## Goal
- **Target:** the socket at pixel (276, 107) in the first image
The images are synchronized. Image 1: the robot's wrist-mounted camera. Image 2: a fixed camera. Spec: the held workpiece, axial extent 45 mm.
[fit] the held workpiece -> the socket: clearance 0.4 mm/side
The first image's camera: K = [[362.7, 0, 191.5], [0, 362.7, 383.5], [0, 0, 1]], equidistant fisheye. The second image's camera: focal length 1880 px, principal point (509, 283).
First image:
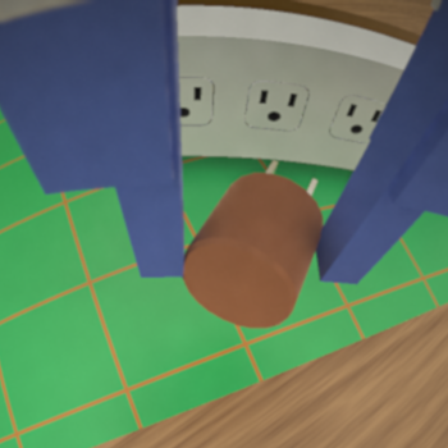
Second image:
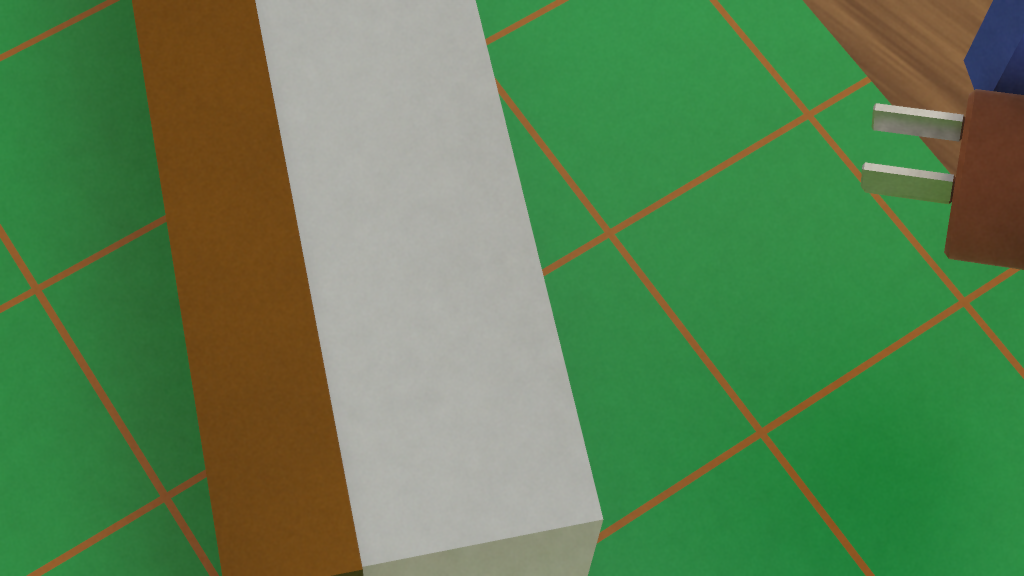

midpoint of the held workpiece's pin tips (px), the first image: (287, 188)
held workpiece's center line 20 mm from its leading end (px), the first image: (268, 225)
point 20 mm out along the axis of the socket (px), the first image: (282, 134)
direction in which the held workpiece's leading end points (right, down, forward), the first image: [0.43, -0.84, 0.33]
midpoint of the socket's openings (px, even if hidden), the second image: (500, 224)
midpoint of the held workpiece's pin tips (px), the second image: (865, 161)
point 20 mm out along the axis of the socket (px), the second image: (605, 205)
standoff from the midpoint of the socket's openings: 65 mm
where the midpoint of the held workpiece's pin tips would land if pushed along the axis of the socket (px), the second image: (512, 223)
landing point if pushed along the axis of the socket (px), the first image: (264, 79)

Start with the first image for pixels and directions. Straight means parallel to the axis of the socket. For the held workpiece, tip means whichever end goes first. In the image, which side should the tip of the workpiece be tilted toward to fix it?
Left

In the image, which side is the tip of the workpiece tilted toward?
Right

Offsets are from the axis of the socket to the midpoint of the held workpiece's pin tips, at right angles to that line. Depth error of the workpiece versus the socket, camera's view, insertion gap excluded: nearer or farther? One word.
nearer

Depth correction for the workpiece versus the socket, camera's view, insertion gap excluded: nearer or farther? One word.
farther

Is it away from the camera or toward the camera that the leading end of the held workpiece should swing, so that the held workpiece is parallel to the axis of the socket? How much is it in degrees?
19° toward

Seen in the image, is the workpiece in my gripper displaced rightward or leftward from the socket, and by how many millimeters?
Leftward, 2 mm

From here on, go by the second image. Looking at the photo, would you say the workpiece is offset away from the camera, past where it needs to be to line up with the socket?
No

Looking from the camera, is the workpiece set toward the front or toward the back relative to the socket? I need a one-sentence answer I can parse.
It is set toward the front.
